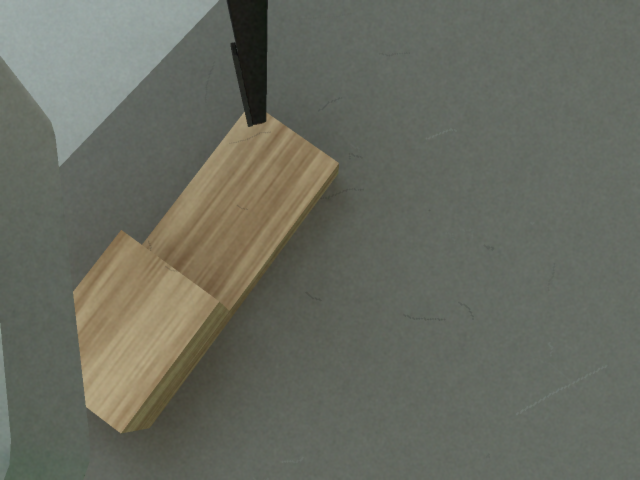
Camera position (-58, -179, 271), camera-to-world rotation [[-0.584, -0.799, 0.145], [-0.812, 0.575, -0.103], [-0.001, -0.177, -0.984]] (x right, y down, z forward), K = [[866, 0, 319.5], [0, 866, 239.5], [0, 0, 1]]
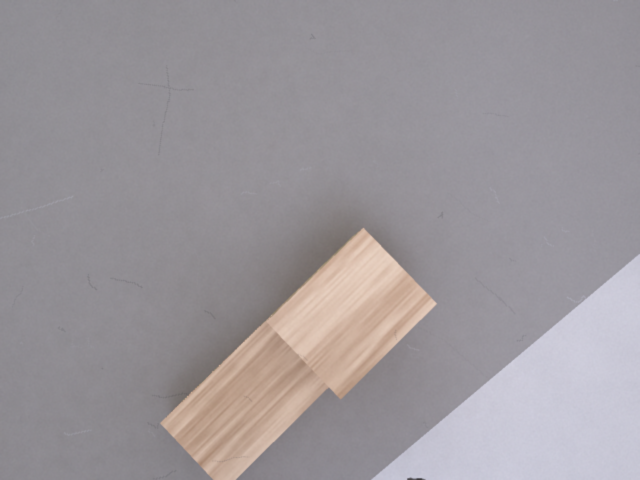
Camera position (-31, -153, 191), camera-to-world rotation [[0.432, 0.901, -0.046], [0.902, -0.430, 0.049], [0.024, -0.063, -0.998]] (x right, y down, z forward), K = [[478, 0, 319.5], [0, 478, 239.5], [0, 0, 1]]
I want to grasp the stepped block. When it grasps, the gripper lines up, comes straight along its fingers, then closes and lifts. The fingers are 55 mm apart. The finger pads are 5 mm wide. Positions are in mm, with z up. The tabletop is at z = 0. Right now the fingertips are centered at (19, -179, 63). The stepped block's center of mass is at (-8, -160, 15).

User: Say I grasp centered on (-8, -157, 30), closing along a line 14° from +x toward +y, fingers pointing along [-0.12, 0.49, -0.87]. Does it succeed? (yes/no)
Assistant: yes
